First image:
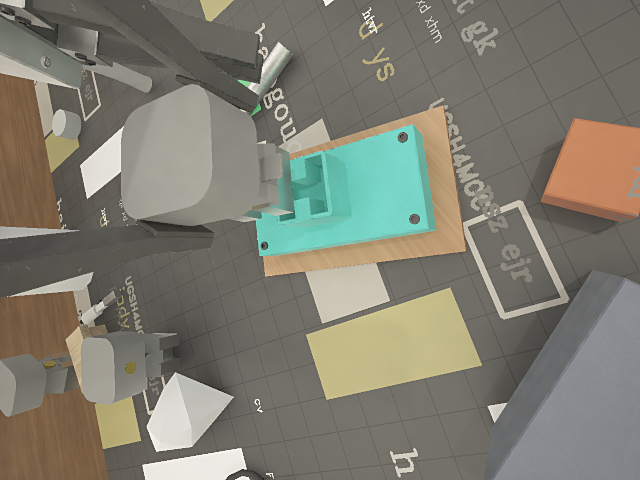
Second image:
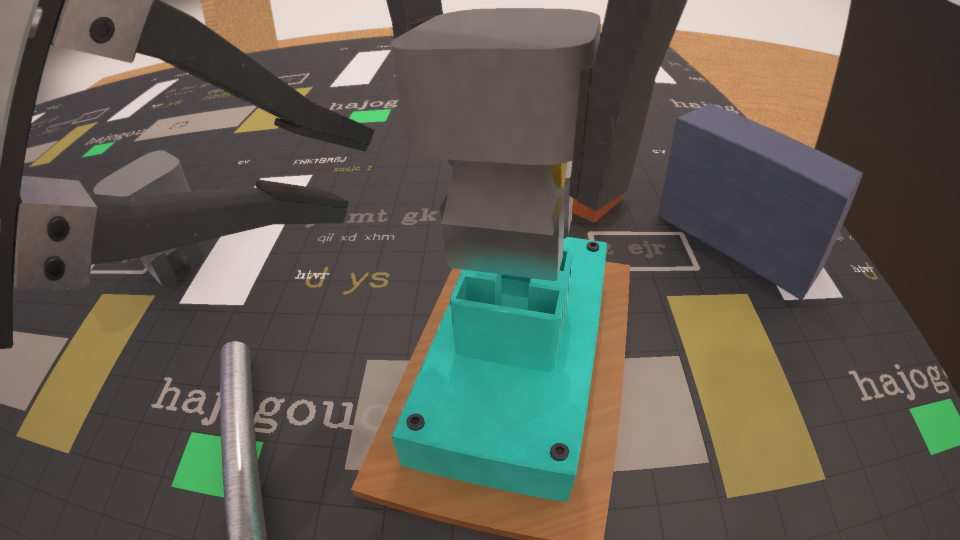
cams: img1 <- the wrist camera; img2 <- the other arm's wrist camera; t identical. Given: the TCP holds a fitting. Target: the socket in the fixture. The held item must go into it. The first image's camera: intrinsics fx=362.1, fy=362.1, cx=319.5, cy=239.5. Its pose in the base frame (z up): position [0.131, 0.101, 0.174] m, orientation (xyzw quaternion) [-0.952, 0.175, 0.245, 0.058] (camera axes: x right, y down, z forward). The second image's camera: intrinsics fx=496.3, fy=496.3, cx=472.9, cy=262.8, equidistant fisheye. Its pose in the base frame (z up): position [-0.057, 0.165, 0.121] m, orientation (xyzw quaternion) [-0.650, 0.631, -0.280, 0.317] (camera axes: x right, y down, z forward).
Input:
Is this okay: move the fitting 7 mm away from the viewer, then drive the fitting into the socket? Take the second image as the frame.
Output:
No. Tilt the fitting's tail end 2.5° to the right, pivoting on its tip. Then make that move, and slide it straight in.
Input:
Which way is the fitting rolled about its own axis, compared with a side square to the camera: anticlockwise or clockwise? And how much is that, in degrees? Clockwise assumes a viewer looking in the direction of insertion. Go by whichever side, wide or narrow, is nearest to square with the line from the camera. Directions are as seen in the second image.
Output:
clockwise, 14.0°
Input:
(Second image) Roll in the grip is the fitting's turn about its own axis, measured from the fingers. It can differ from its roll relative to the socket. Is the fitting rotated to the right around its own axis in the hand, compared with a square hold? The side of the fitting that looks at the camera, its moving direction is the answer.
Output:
yes
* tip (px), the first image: (268, 188)
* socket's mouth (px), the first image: (299, 188)
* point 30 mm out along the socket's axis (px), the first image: (261, 178)
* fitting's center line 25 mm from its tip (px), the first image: (230, 176)
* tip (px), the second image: (513, 243)
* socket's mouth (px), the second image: (514, 273)
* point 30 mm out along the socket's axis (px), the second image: (516, 185)
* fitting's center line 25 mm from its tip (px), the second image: (510, 157)
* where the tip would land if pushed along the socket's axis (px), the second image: (512, 289)
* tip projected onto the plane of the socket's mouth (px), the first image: (288, 193)
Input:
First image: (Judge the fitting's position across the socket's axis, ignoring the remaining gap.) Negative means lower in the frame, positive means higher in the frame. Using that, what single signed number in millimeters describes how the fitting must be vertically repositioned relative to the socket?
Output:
+4 mm
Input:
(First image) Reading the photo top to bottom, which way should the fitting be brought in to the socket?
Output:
Toward the top
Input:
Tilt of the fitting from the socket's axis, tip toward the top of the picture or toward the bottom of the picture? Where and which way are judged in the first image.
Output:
down
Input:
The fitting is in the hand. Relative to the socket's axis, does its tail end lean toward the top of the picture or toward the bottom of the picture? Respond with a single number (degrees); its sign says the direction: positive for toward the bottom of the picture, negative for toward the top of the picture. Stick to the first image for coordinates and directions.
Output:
-2.9
